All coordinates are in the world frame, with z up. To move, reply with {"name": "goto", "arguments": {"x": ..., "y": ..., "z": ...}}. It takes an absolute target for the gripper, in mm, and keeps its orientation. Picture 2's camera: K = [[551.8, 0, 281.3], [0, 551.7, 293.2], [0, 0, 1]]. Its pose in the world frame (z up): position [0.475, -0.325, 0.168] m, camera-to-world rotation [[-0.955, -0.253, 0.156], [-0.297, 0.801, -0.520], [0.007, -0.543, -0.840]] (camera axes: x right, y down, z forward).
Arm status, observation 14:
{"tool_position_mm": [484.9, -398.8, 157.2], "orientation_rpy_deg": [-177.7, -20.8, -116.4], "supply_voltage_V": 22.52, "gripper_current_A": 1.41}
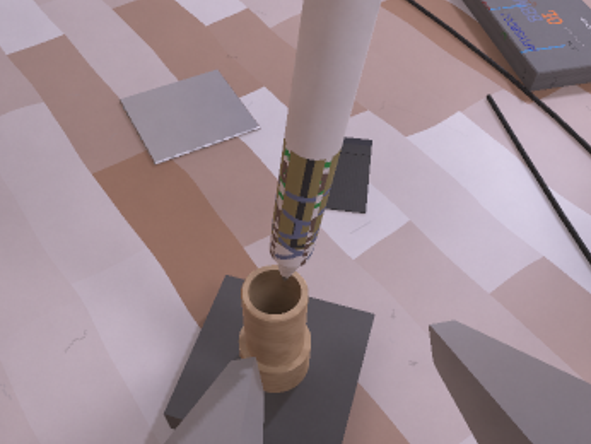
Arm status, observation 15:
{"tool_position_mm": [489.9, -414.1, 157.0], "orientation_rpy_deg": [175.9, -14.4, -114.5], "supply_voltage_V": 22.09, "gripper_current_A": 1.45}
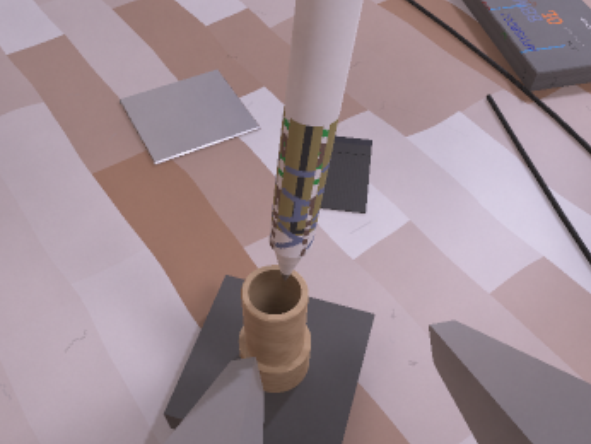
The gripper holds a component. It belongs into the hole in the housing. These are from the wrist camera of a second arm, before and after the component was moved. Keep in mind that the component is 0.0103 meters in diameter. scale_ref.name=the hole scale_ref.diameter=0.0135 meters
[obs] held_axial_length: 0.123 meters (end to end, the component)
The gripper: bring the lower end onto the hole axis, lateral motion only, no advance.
{"name": "goto", "arguments": {"x": 491.2, "y": -409.8, "z": 157.0}}

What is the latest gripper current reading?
1.45 A
